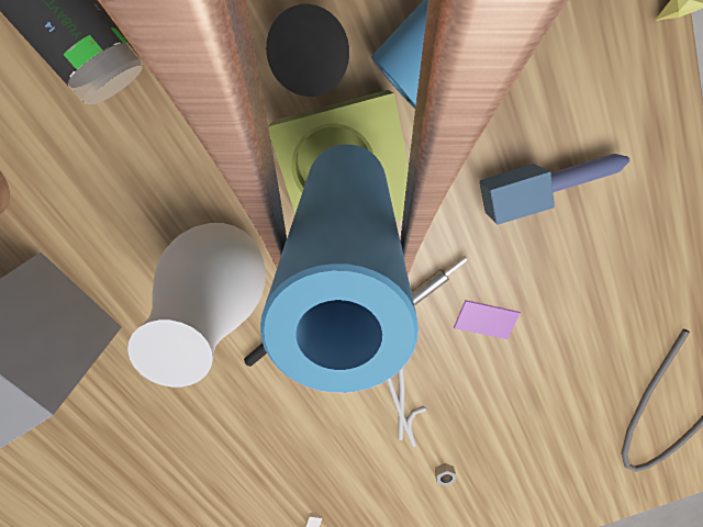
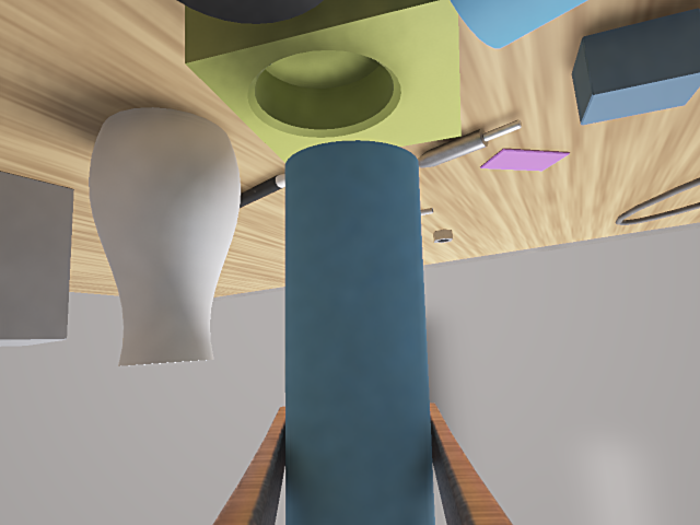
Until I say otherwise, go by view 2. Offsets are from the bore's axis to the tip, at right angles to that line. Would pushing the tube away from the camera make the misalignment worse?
Yes
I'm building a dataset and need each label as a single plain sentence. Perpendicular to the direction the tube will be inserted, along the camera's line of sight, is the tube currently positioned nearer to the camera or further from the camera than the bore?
It is positioned further from the camera.
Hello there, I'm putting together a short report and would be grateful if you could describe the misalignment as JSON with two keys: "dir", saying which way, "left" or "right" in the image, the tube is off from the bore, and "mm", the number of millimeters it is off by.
{"dir": "right", "mm": 6.5}
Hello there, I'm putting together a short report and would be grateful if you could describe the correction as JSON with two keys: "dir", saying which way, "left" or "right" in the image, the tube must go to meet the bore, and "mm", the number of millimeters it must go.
{"dir": "left", "mm": 6.5}
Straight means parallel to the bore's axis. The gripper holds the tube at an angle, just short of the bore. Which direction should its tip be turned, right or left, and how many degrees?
Left, 3 degrees
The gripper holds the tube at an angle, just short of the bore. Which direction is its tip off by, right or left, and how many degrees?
Right, 3 degrees
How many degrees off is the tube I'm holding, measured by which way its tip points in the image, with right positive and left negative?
3°
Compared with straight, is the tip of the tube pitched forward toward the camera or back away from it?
The tip is pitched forward toward the camera.
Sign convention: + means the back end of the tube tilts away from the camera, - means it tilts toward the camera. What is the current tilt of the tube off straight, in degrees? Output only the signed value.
+2
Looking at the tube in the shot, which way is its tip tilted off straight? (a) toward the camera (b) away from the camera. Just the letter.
a
